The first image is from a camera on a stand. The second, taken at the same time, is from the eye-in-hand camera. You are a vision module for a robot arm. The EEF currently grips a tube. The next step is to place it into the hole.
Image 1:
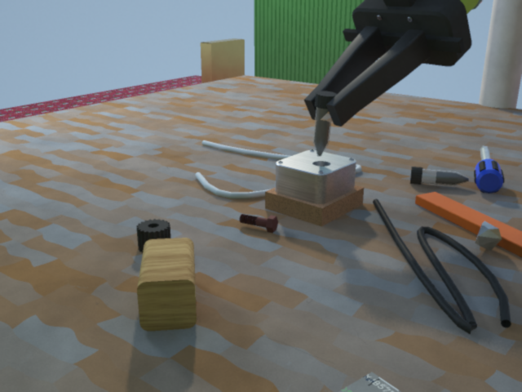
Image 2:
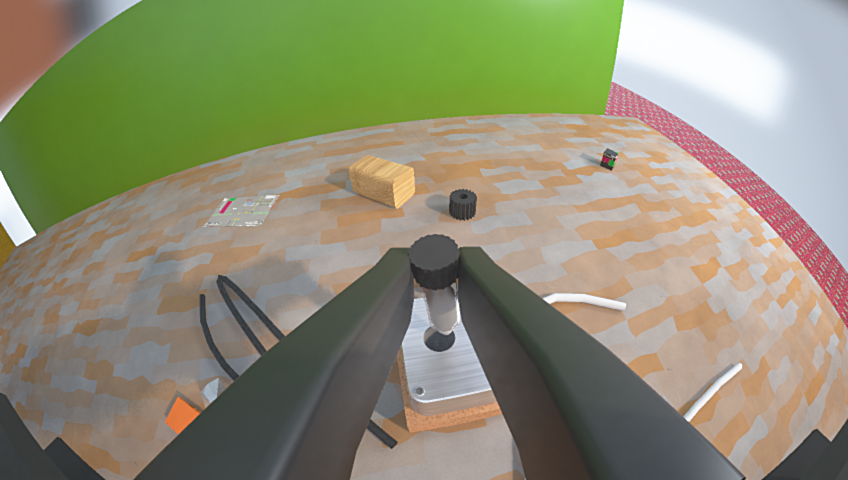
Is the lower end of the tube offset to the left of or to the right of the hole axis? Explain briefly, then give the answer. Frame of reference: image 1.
Bottom at (319, 156), hole at (321, 163)
Gap along the axis ≈ 6.0 mm
Pushed straight in, it lands at (318, 162)
Its miss has a component of 2.6 px to the left
Scale that way ≈ 1.13 px/mm
Offset = 2.6 / 1.13 = 2.3 mm
Final answer: left
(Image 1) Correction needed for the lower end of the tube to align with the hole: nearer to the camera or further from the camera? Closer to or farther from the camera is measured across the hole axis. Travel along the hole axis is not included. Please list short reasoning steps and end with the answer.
Image 1: bottom at (319, 156), hole at (321, 163)
Image 2: bottom at (446, 332), hole at (439, 337)
Let g be the gap along the axis, d the offset away from image 1's camera, and s the offset to the right in image 1
s ≈ -2.3 mm
In image 1 it looks 6.5 mm out along the axis: 0.95 g + 0.3 d = 6.5
In image 2 it looks 2.7 mm out along the axis: 0.48 g - 0.62 d - 0.62 s = 2.7
Solving: g = 6.0 mm, d = 2.6 mm
Final answer: nearer
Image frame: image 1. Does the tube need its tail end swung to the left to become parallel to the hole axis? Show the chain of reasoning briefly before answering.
Bottom at (319, 156)
50 mm back along its center line: (325, 101)
If it were straight, that would be at (321, 99)
The difference has a component of 4.2 px to the right
At about 1.18 px/mm, that's 4.2 / 1.18 = 3.6 mm
Its tail end leans asin(3.6 / 50) = 4° that way, so its bottom points to the left
Final answer: yes
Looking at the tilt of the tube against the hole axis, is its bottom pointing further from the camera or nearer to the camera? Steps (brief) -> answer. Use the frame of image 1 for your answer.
If it were straight, the tube would be seen about 73° from end-on
It's seen about 70° from end-on
Its tail end leans 73 - 70 = 3° nearer to the camera, so its bottom points further from the camera
Final answer: further
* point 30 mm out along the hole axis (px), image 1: (322, 130)
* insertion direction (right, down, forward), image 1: [0.00, 0.94, 0.35]
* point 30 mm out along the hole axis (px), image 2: (439, 303)
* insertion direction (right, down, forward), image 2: [0.02, 0.72, 0.69]
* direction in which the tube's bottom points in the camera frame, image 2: [0.12, 0.72, 0.69]
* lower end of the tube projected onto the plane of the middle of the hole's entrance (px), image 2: (446, 337)
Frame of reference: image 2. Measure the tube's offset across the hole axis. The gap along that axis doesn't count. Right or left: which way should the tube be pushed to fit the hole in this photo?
It should be pushed to the left.
